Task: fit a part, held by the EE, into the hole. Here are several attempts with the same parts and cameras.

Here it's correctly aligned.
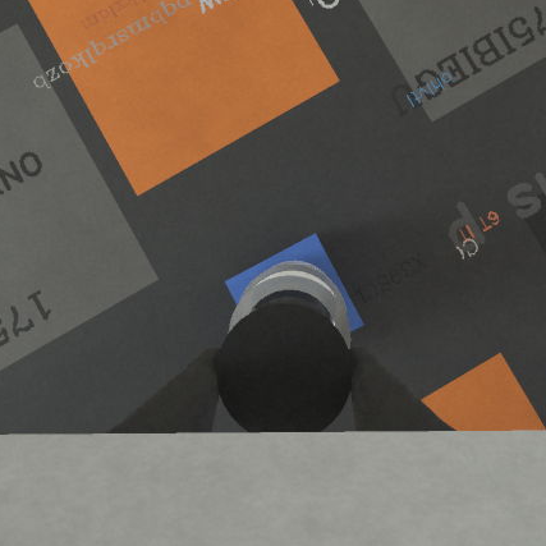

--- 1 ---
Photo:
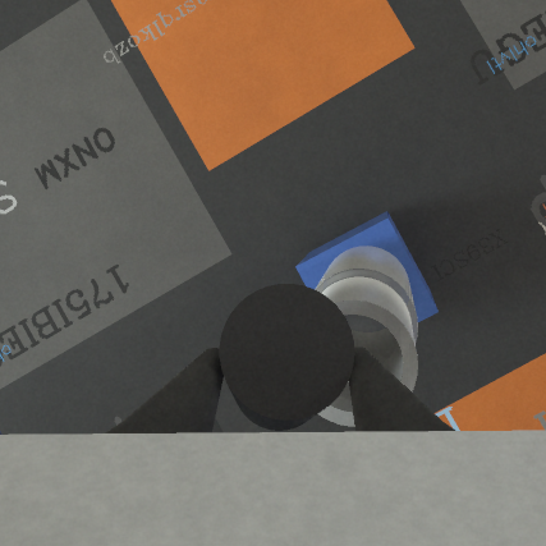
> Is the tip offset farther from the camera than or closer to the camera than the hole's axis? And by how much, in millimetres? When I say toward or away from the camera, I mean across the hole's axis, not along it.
7 mm farther
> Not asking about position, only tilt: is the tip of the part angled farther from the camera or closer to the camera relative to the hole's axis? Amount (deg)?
26° farther
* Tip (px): [279, 381]
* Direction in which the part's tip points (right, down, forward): [-0.06, 0.40, 0.92]

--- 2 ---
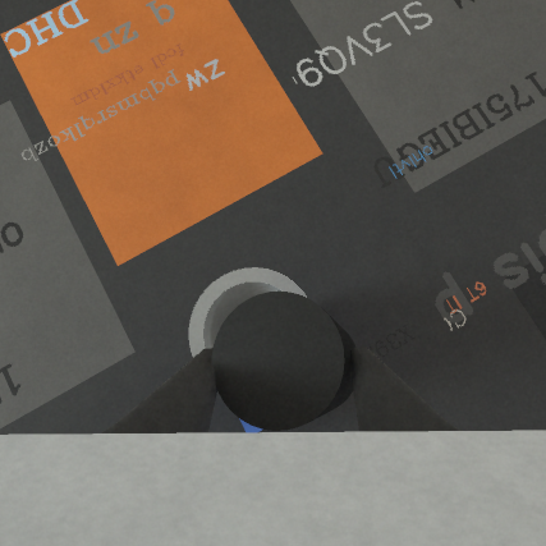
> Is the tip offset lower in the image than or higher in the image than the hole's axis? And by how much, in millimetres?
7 mm lower
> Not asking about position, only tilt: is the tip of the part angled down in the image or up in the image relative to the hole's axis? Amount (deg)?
1° up
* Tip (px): [313, 365]
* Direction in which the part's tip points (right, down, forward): [0.18, 0.26, 0.95]

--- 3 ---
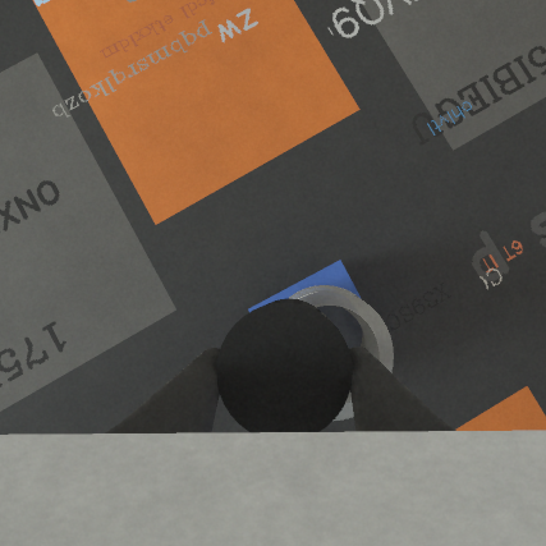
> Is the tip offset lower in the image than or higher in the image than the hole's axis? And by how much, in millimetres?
3 mm higher
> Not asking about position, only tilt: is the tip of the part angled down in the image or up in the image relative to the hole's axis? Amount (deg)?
3° up
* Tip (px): [288, 345]
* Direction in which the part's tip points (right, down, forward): [0.00, 0.11, 0.99]

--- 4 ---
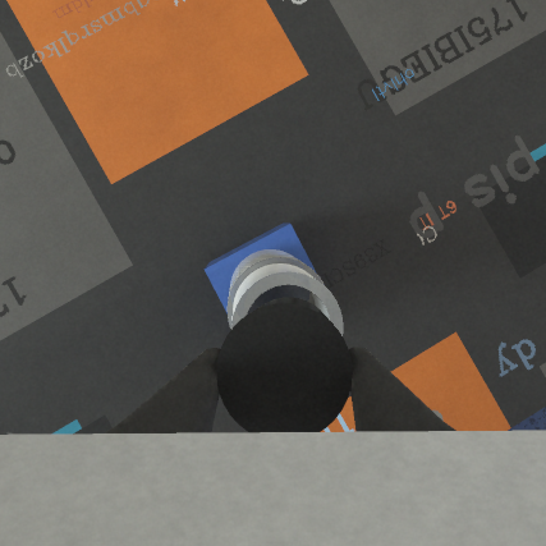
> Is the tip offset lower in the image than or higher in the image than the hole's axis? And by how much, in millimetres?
1 mm higher
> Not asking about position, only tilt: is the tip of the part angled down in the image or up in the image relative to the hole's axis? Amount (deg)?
2° down
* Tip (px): [288, 343]
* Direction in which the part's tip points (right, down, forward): [0.00, 0.09, 1.00]

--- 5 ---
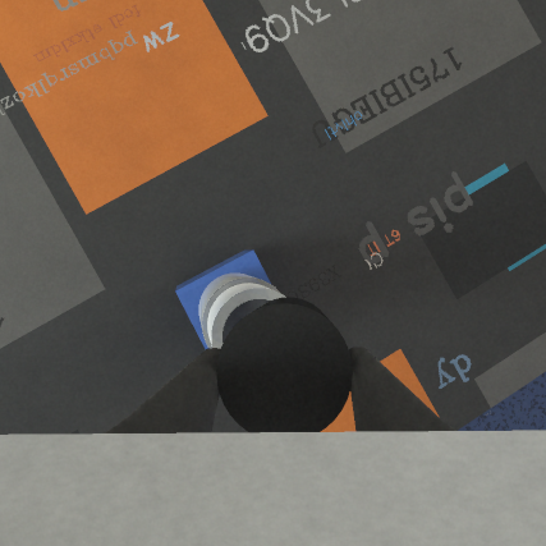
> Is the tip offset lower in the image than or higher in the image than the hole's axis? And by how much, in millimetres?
5 mm higher
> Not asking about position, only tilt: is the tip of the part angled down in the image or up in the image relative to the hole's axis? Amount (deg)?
0°
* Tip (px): [288, 343]
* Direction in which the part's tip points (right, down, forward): [0.00, 0.09, 1.00]

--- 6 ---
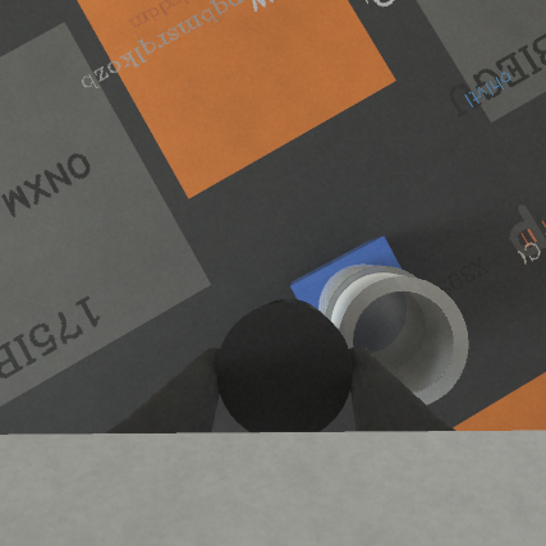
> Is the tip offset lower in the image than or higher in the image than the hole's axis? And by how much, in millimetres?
1 mm lower
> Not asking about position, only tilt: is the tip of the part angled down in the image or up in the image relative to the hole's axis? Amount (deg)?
0°
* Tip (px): [288, 345]
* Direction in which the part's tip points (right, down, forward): [0.00, 0.11, 0.99]

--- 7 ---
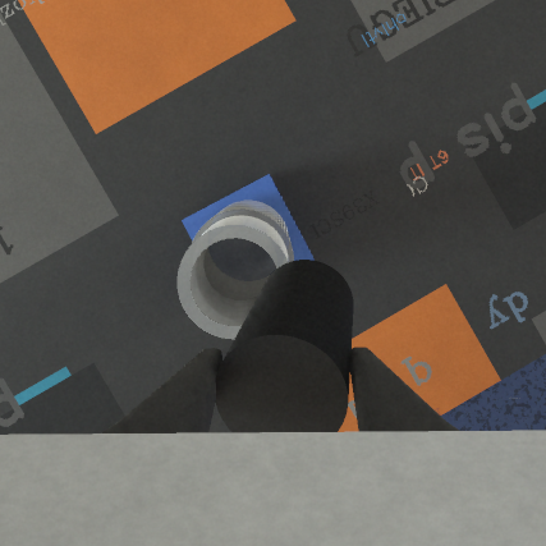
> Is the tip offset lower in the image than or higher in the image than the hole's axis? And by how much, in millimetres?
1 mm lower
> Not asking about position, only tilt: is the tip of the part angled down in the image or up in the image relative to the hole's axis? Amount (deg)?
15° up
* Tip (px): [307, 303]
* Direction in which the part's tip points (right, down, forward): [0.13, -0.26, 0.96]
